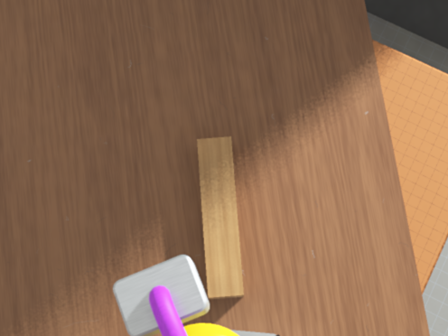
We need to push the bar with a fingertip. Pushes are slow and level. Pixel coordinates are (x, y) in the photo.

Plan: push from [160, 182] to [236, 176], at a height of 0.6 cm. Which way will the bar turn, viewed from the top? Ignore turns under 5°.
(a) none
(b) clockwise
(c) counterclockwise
b
